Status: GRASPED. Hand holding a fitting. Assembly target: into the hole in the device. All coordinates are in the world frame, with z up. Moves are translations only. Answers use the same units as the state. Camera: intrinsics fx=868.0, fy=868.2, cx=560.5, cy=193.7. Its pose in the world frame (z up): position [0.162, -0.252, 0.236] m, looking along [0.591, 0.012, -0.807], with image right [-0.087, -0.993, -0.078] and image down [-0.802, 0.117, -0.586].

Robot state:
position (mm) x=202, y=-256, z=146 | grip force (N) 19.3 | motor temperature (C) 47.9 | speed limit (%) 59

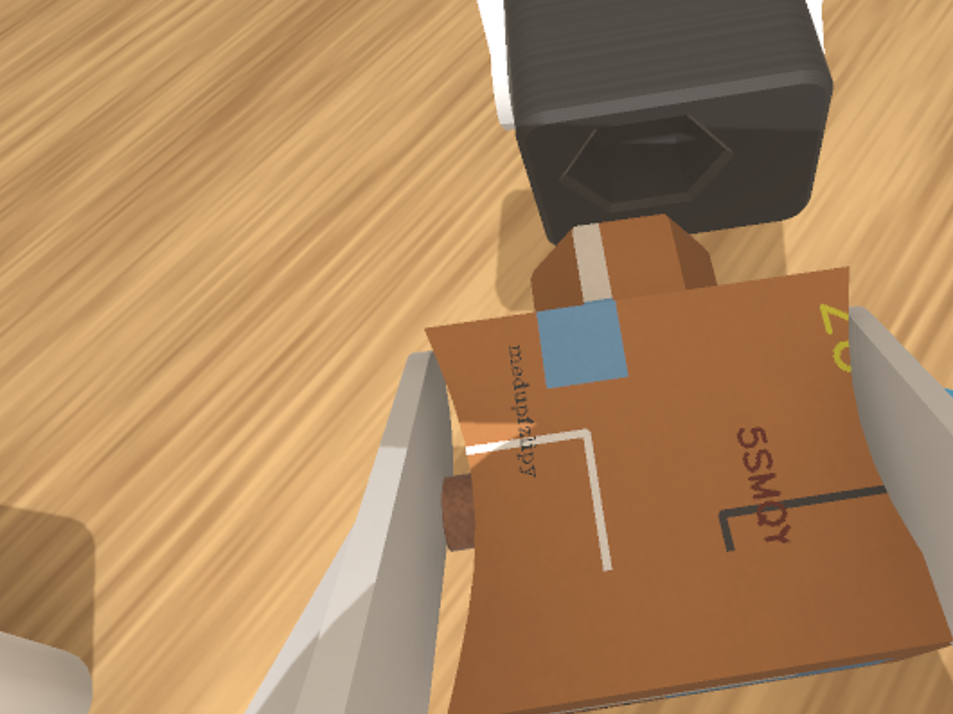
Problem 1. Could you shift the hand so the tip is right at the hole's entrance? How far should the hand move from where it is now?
x=19, y=-6, z=-8
